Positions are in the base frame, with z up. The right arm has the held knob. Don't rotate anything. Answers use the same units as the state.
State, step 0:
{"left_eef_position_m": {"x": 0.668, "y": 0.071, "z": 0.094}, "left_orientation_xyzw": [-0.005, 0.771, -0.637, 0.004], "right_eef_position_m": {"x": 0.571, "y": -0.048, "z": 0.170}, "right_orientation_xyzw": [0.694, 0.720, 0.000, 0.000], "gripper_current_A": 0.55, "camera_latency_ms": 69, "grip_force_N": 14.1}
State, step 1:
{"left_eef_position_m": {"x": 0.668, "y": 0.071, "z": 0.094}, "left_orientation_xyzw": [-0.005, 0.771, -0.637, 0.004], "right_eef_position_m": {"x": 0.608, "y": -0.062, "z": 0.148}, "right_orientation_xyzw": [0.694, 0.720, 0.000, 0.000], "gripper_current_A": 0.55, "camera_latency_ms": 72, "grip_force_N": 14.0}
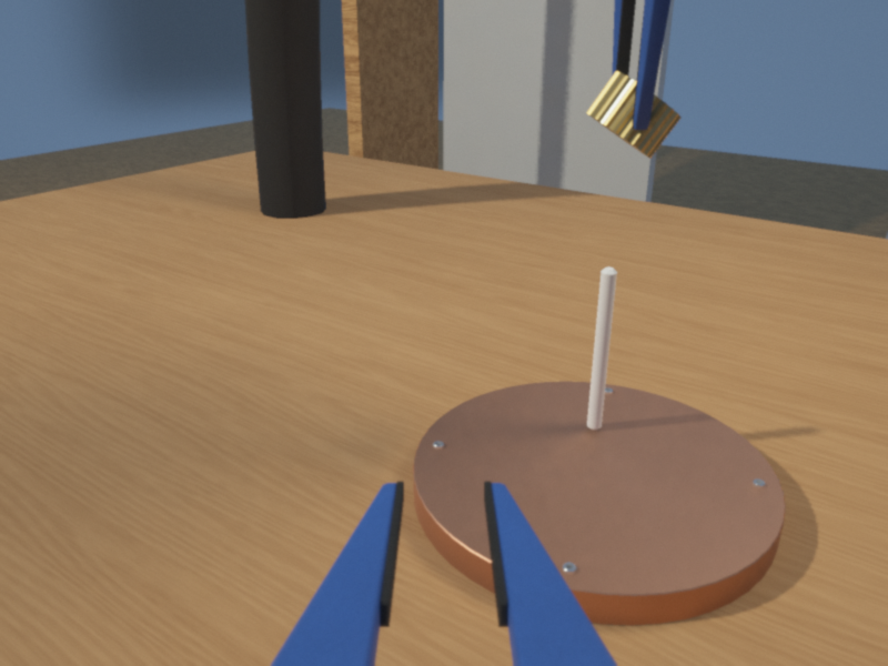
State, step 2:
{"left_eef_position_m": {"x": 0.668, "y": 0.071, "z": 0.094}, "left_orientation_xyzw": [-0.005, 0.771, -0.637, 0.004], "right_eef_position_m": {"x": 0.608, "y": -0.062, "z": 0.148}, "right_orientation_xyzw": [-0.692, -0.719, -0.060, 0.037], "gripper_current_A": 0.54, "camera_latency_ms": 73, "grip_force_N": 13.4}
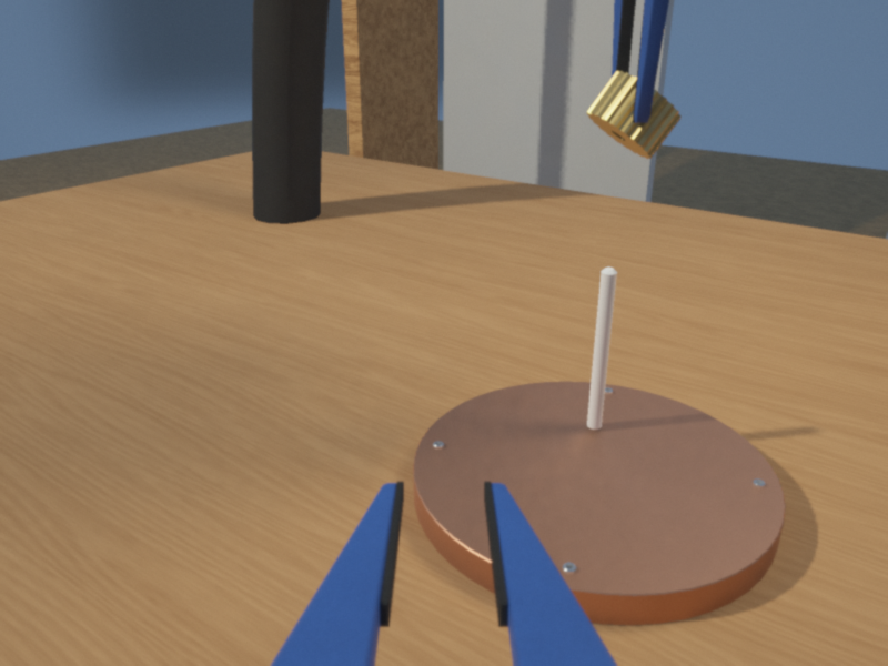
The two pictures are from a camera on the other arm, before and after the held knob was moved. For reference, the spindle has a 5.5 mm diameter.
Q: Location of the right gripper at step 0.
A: {"x": 0.571, "y": -0.048, "z": 0.170}
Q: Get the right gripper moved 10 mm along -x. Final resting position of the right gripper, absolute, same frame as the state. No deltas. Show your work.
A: Now at {"x": 0.608, "y": -0.062, "z": 0.148}
Move by {"x": -0.010, "y": 0.000, "z": 0.000}
x: 0.608 - 0.010 = 0.598
y: -0.062 + 0.000 = -0.062
z: 0.148 + 0.000 = 0.148
Final answer: {"x": 0.598, "y": -0.062, "z": 0.148}
